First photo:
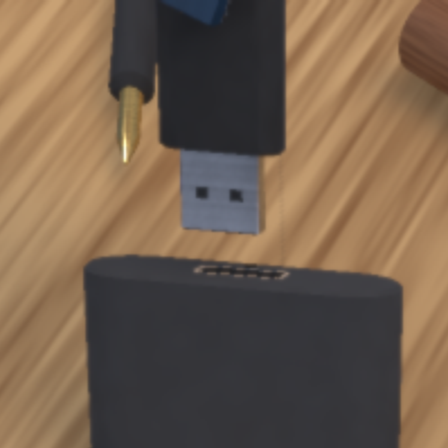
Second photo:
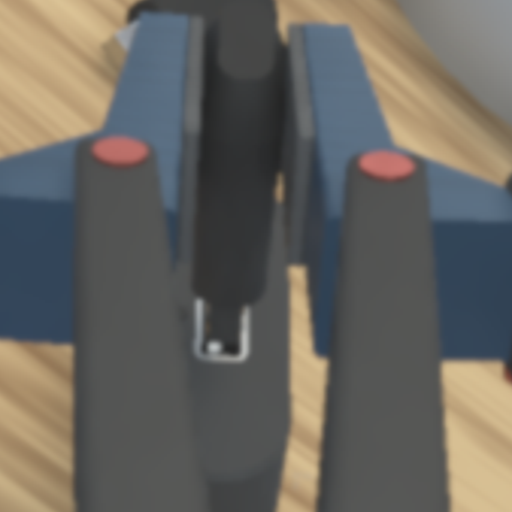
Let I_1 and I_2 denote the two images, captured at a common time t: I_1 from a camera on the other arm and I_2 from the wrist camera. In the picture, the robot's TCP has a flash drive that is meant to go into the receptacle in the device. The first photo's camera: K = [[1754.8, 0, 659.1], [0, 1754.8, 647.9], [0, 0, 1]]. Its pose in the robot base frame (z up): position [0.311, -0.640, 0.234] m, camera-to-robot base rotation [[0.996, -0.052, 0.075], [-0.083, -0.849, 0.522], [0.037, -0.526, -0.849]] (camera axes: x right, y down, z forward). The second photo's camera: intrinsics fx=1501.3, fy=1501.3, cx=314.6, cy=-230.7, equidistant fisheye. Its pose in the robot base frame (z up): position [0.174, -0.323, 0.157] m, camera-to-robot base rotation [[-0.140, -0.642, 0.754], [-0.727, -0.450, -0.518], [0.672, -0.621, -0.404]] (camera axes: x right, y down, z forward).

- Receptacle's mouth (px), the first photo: [241, 272]
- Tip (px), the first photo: [223, 230]
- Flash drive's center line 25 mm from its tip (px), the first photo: [221, 60]
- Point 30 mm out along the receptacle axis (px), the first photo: [239, 70]
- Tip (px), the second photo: [224, 306]
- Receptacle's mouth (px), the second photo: [221, 316]
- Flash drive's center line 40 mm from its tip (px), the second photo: [242, 89]
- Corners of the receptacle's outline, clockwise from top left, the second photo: [203, 276], [242, 278], [241, 357], [200, 355]
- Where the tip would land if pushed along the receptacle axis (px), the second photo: [221, 333]
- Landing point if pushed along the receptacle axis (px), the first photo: [224, 270]

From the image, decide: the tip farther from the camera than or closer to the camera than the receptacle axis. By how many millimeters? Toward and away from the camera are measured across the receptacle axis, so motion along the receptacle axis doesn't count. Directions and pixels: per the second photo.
Closer, 3 mm

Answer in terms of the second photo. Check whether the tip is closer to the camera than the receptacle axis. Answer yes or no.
Yes

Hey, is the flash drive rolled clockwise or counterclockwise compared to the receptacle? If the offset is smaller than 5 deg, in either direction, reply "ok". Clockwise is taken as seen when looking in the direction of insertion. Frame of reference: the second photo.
ok

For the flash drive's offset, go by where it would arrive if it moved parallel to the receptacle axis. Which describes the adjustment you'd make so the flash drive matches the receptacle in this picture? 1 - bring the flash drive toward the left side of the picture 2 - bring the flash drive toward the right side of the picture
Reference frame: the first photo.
2
